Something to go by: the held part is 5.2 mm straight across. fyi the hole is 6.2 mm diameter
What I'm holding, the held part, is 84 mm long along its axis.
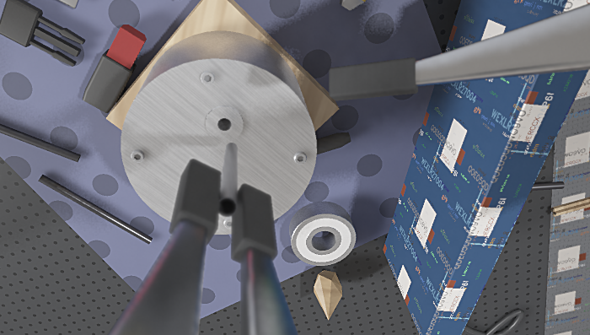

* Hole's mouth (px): (224, 124)
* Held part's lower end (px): (231, 148)
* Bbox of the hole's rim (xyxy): [217, 118, 231, 130]
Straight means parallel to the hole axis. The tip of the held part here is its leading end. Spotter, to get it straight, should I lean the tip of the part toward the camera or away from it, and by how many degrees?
Toward the camera, 16°
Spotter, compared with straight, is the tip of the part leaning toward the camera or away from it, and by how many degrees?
Away from the camera, 16°
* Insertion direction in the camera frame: [-0.04, -0.51, 0.86]
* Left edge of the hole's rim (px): (217, 124)
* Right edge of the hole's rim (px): (231, 124)
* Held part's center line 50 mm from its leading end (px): (229, 175)
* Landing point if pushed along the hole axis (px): (232, 133)
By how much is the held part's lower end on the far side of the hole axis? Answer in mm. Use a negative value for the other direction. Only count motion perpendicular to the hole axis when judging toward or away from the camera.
+4
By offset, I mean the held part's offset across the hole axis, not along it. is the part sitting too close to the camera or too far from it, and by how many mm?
too far from the camera, 4 mm
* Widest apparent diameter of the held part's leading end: 12 px
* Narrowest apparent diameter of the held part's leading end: 12 px
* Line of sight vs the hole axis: 23°
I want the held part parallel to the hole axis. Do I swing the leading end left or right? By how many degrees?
Left, 1°
